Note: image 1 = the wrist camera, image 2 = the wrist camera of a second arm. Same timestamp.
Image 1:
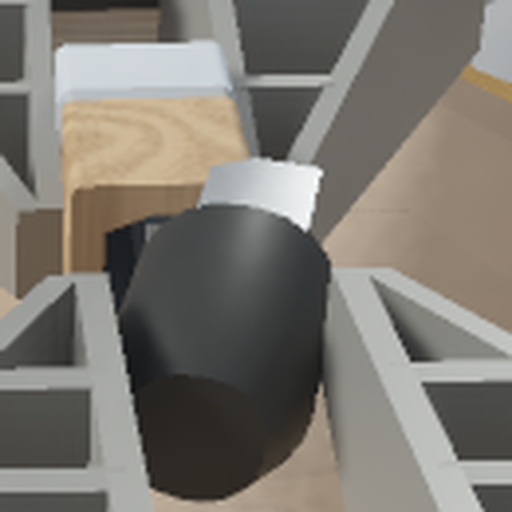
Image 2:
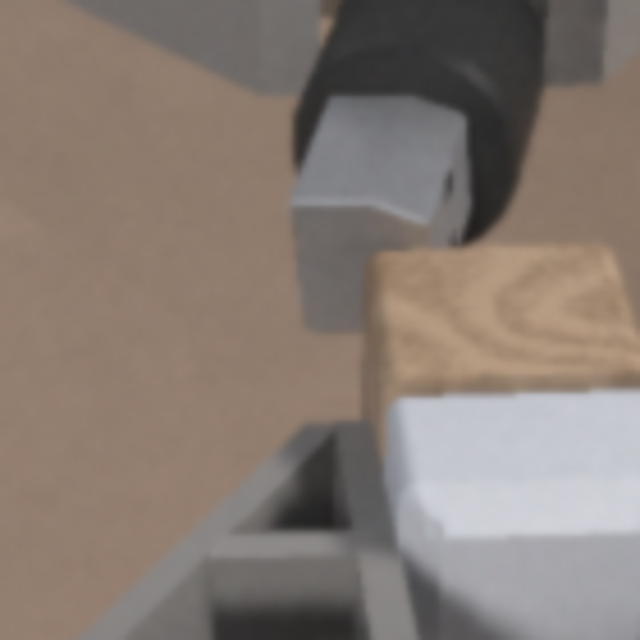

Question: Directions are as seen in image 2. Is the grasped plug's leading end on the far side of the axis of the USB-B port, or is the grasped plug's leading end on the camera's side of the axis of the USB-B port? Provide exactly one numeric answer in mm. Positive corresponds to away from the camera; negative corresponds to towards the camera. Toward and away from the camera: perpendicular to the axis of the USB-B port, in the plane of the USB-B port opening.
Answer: -6.2
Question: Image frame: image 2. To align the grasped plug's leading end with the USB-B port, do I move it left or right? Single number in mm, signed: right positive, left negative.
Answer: 5.2
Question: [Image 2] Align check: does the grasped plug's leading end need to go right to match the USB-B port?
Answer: yes
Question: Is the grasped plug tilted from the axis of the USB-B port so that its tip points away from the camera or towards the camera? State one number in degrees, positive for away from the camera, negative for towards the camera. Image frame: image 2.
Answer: 1
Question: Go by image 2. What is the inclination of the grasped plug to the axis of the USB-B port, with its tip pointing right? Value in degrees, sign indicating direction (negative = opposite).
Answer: -15
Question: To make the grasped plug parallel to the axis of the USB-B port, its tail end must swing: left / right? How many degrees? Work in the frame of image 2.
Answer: left, 15 deg
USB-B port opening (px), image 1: (160, 269)
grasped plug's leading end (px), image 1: (258, 211)
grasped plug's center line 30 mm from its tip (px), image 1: (193, 438)
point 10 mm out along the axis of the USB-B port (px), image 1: (173, 347)
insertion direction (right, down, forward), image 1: [0.03, -0.59, 0.81]
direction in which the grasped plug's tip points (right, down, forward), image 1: [0.27, -0.53, 0.81]
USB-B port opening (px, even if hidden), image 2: (483, 362)
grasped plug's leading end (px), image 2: (364, 270)
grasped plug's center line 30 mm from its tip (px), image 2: (452, 16)
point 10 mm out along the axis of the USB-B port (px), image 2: (464, 273)
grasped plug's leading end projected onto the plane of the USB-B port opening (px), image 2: (365, 279)
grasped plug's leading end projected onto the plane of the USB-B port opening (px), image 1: (256, 203)
